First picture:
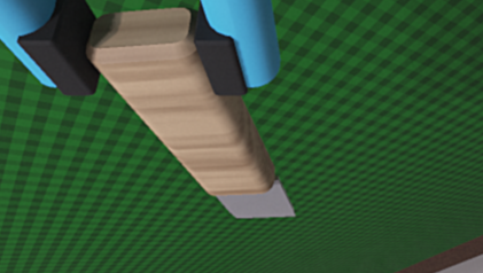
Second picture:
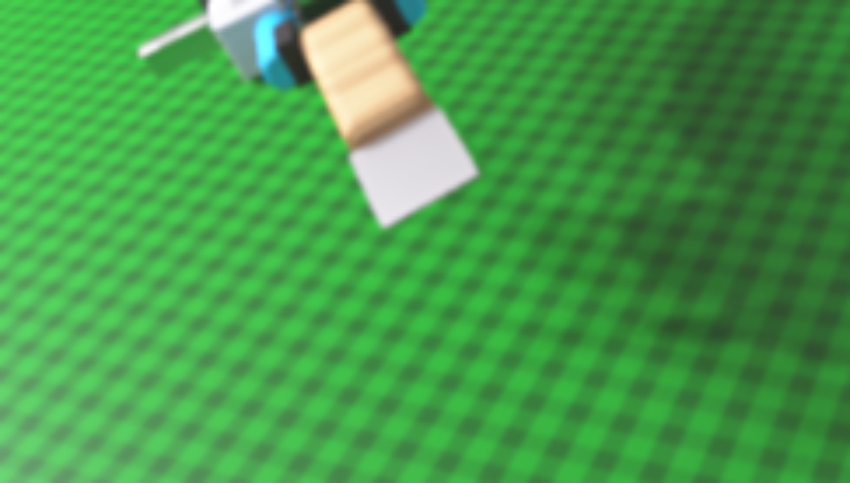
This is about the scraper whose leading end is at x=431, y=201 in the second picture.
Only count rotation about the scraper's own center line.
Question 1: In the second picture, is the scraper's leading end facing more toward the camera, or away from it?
Toward
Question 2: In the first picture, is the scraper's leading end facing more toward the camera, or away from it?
Away
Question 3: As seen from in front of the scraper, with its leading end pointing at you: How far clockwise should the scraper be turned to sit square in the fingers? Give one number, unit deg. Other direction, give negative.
0
